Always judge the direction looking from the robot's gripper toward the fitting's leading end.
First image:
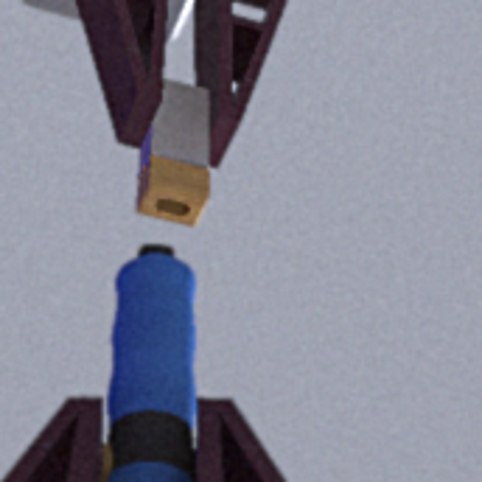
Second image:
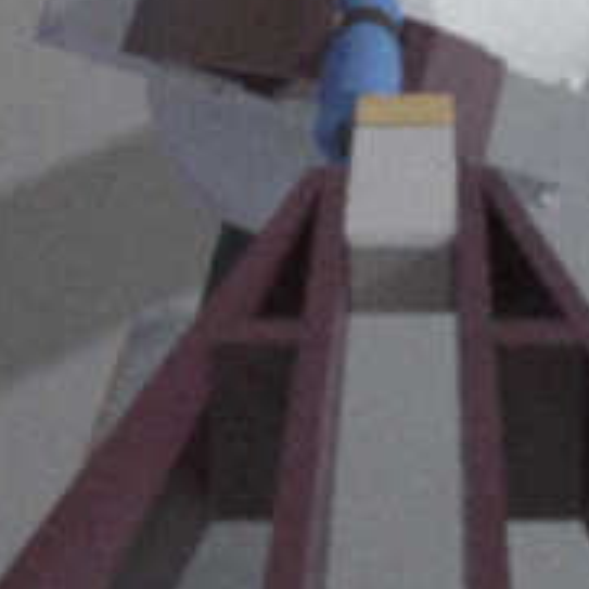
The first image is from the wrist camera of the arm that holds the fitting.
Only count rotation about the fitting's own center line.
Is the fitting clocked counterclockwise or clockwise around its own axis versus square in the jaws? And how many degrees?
4 deg clockwise
